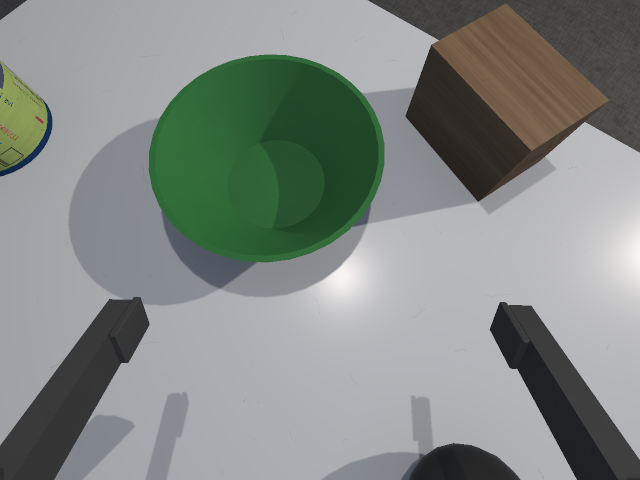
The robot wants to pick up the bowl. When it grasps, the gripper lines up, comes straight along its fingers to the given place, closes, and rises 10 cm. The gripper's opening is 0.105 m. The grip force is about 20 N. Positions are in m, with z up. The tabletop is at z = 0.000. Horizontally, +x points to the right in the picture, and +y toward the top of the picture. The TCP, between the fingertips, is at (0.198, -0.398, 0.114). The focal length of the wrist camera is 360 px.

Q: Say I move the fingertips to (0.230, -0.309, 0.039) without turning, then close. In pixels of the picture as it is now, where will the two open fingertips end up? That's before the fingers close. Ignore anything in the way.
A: (285, 167) and (468, 170)

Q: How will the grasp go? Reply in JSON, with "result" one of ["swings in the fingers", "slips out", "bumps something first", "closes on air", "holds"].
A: {"result": "swings in the fingers"}

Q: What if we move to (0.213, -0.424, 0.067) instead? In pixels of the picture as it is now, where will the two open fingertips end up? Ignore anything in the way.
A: (227, 388) and (486, 392)

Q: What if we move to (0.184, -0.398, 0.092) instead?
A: (134, 317) and (427, 321)

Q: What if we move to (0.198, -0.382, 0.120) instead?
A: (144, 252) and (495, 257)

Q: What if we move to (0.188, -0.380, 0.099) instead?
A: (145, 264) and (440, 268)

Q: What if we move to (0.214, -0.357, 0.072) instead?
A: (237, 226) and (473, 230)

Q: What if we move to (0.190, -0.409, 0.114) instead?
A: (115, 347) and (473, 352)

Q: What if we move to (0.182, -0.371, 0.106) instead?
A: (122, 233) and (427, 237)

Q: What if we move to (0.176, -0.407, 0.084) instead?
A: (121, 344) and (402, 348)
